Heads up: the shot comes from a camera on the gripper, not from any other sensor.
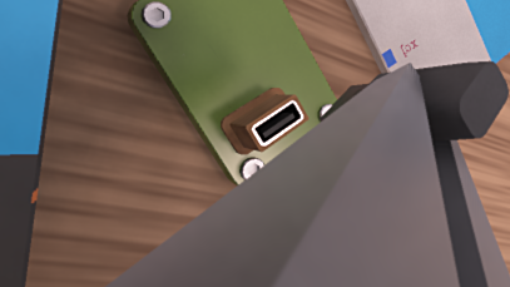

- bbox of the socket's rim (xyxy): [253, 101, 302, 144]

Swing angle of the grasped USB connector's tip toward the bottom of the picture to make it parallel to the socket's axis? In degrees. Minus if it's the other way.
-5

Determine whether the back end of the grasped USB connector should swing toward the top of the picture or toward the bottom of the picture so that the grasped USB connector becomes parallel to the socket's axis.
down

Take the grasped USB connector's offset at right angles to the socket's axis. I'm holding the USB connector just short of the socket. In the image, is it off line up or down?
up

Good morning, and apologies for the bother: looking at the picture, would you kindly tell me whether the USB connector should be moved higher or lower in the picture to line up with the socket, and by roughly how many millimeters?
Lower, by 5 mm
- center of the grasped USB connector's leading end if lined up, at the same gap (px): [326, 129]
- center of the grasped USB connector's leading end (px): [340, 108]
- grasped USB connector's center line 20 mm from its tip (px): [398, 104]
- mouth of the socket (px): [278, 122]

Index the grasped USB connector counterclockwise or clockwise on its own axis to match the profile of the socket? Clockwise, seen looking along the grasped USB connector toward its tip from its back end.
clockwise

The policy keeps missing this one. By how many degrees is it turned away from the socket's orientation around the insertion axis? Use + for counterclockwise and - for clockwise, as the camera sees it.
8°
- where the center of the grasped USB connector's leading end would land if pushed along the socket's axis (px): [291, 105]
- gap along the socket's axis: 28 mm

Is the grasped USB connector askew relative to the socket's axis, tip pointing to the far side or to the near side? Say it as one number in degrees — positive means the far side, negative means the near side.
-7

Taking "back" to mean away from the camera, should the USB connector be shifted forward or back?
forward

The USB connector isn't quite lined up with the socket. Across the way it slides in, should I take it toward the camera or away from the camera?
toward
